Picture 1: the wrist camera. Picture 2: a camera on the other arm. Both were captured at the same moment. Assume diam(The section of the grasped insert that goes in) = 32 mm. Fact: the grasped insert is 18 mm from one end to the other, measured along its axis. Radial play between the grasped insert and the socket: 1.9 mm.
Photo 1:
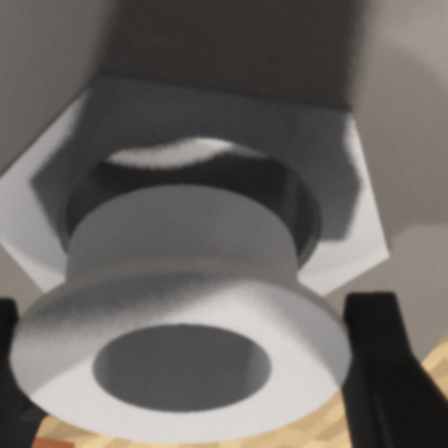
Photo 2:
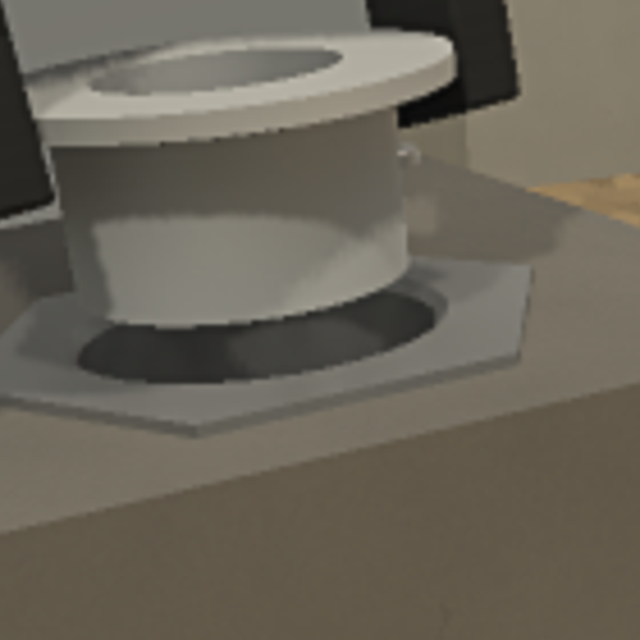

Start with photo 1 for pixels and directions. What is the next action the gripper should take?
It's lined up and straight, so slide it straight in.
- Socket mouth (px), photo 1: x=190, y=234
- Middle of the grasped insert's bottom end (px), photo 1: x=182, y=262
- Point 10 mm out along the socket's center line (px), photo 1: x=190, y=290
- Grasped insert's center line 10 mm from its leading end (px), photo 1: x=182, y=321
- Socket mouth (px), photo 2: x=256, y=323
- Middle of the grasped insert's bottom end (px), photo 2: x=243, y=277
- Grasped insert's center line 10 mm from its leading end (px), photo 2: x=228, y=164
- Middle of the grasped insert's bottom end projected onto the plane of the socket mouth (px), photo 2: x=250, y=327
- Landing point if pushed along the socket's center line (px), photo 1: x=182, y=237
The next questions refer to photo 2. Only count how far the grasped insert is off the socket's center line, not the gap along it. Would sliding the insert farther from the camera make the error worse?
No
